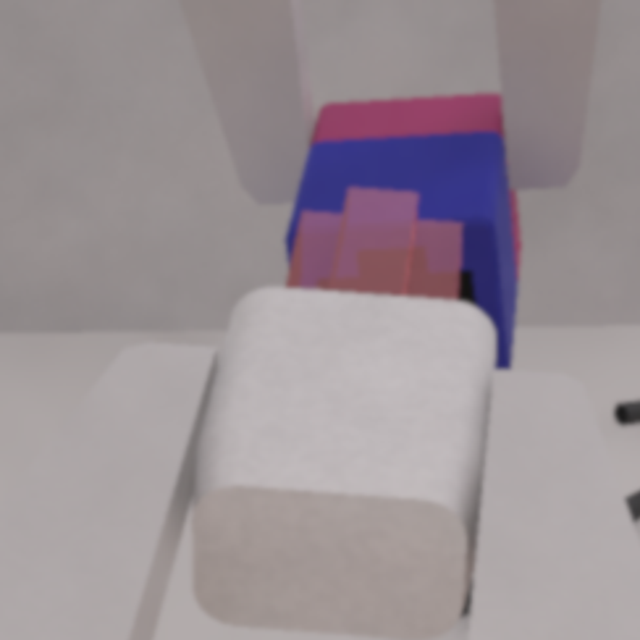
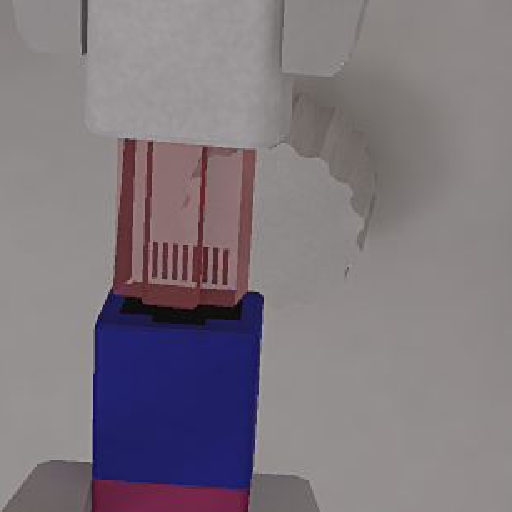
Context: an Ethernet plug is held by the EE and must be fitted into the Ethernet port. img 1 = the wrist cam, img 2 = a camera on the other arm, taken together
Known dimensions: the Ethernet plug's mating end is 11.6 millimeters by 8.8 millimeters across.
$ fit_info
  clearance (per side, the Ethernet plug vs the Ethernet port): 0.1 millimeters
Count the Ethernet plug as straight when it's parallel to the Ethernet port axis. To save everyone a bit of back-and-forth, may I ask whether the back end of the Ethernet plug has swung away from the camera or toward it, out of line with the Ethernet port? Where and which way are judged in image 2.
Away
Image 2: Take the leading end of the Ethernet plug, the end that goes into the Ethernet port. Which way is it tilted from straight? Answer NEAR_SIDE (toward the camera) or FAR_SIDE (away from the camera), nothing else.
NEAR_SIDE
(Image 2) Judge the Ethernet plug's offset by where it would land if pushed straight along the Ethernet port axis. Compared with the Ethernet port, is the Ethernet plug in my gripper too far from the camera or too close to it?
It's too close to the camera.
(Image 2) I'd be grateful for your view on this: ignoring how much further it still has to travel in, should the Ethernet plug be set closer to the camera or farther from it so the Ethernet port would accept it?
farther
